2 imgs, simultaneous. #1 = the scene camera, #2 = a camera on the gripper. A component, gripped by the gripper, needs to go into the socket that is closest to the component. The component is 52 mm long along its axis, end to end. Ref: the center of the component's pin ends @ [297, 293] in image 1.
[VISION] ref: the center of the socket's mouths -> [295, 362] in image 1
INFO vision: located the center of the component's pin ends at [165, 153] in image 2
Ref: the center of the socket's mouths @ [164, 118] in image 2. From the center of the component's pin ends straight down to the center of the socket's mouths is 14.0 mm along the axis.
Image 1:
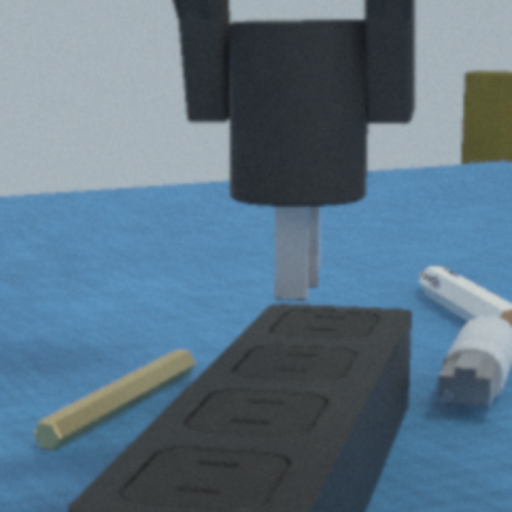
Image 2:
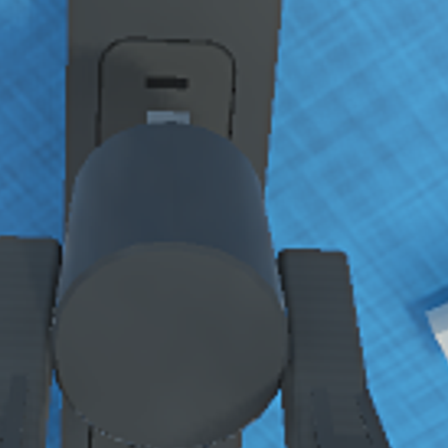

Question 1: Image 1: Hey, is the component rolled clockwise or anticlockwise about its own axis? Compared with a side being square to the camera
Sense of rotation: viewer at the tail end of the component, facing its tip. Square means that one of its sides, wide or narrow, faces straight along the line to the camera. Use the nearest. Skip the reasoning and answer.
Clockwise
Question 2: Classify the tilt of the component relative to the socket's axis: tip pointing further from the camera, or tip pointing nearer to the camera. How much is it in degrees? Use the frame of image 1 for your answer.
0 degrees
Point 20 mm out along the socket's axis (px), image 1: [297, 263]
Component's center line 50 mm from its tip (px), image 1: [300, 32]
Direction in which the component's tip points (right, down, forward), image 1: [0.02, 0.97, 0.25]
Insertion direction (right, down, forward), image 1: [0.01, 0.97, 0.26]
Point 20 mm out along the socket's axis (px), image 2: [165, 171]
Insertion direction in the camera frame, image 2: [0.04, -0.39, 0.92]
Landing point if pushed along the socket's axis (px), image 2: [164, 117]
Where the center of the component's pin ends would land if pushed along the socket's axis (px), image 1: [296, 361]
